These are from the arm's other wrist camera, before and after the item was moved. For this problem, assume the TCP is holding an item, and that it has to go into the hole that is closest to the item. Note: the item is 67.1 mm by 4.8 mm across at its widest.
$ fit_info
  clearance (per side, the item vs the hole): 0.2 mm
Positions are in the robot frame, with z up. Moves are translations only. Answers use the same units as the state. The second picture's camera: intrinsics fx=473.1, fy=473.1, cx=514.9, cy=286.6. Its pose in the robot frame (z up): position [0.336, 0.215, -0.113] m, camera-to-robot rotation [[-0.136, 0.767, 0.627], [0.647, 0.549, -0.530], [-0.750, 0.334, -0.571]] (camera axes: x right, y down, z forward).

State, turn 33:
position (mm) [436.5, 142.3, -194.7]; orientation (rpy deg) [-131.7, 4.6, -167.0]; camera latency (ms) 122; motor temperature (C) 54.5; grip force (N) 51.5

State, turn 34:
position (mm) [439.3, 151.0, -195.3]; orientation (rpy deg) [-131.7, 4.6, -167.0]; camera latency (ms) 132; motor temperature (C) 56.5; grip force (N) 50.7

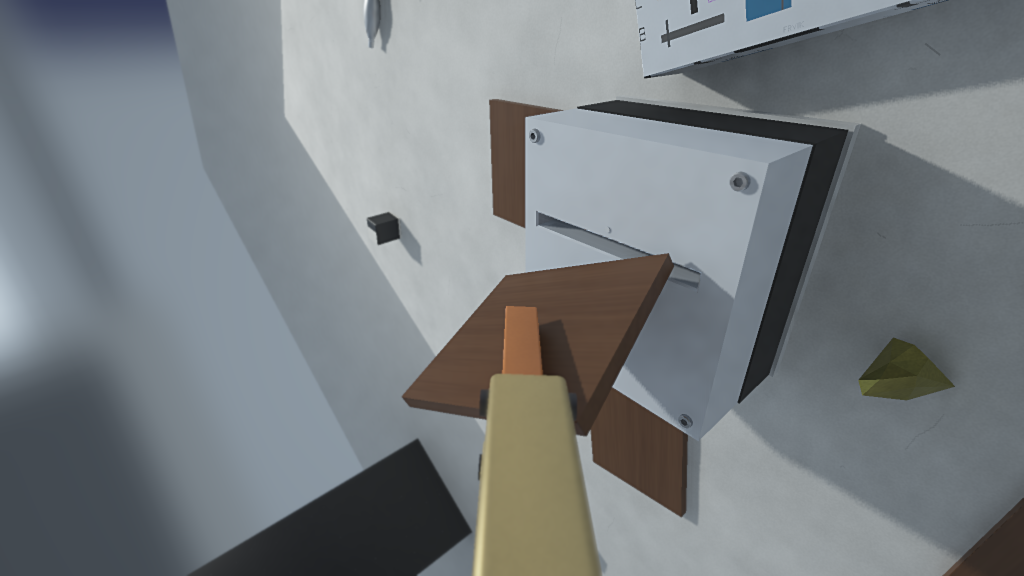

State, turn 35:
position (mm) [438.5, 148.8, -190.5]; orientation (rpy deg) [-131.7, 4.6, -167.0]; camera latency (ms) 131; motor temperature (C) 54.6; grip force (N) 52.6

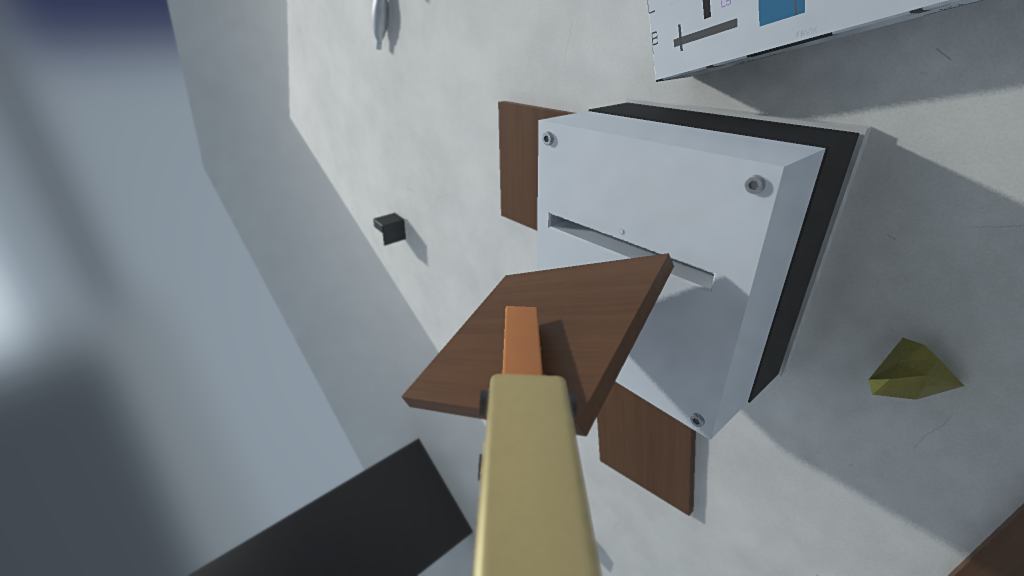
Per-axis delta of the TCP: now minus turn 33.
[2.0, 6.5, 4.2]

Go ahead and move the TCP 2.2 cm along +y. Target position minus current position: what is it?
[0.0, 22.0, 0.0]
